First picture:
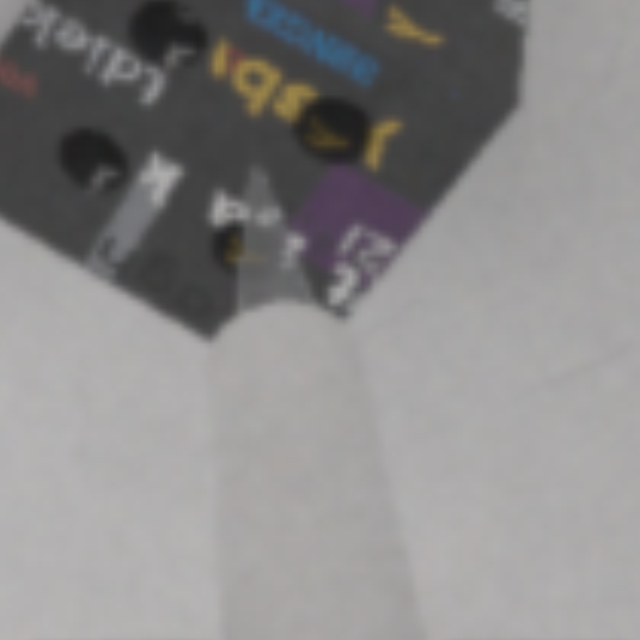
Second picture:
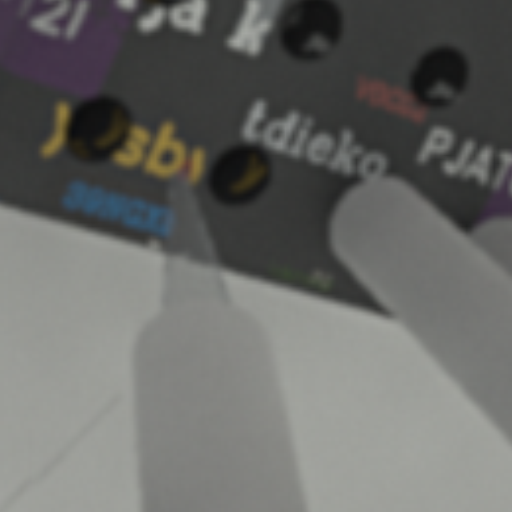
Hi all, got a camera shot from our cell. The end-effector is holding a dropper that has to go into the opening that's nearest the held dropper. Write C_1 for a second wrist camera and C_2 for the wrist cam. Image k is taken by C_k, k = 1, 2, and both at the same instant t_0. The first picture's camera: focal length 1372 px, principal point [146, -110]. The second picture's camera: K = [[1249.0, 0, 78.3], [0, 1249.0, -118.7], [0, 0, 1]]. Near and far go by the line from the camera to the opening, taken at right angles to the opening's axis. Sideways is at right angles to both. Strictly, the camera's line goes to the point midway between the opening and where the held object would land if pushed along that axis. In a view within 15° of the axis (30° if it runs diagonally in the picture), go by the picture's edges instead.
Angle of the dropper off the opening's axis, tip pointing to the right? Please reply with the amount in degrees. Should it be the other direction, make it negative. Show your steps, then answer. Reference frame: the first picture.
Tip at [257, 173]
30 mm back along its center line: [298, 468]
If it were straight, that would be at [144, 490]
The difference has a component of 140.0 px to the right
At about 18.24 px/mm, that's 140.0 / 18.24 = 7.7 mm
Its rear end leans asin(7.7 / 30) = 15° that way, so its tip points to the left
So: -15

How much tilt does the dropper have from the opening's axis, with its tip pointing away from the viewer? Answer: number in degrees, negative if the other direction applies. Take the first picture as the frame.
+9

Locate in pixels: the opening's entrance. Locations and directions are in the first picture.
[333, 130]

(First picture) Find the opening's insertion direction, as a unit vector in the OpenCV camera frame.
[0.28, -0.42, 0.86]

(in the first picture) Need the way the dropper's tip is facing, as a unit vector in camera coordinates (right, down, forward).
[0.00, -0.35, 0.94]

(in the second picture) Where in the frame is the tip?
[178, 175]

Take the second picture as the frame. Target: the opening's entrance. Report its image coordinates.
[98, 129]

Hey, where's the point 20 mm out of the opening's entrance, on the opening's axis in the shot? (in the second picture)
[178, 244]

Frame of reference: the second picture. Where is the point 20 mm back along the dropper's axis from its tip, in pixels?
[200, 339]

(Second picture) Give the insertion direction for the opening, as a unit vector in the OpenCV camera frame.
[-0.28, -0.24, 0.93]

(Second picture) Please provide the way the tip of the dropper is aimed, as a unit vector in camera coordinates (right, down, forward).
[0.00, -0.35, 0.94]

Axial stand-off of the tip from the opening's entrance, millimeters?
8.3 mm

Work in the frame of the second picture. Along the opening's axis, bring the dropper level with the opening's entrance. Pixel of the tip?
[145, 132]

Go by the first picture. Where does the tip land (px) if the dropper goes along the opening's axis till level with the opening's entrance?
[279, 112]
